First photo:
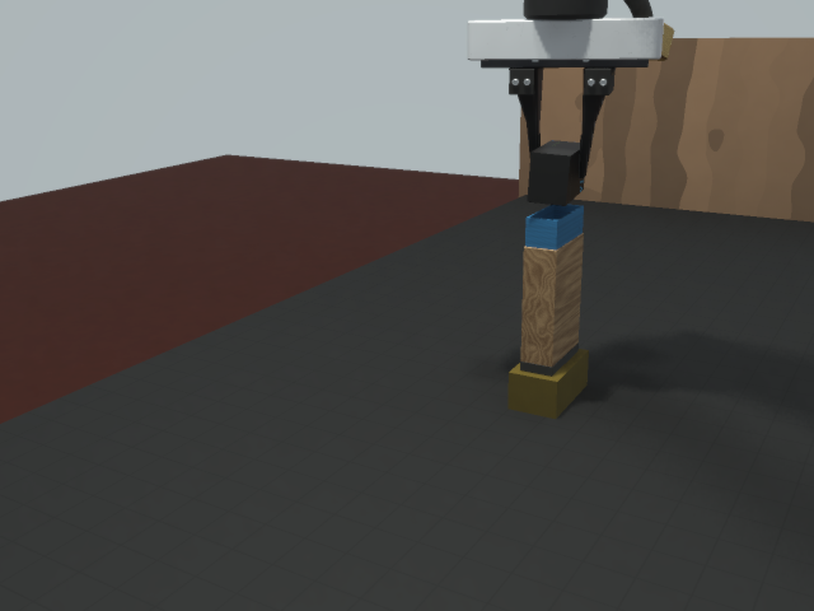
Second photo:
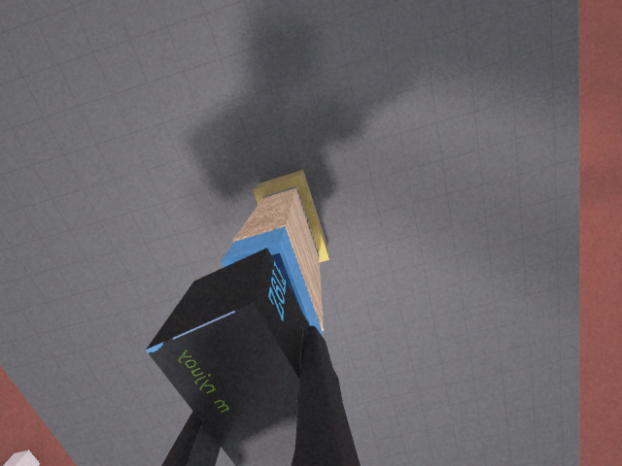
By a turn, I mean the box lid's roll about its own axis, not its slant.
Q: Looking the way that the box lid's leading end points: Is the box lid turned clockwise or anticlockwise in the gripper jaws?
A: clockwise
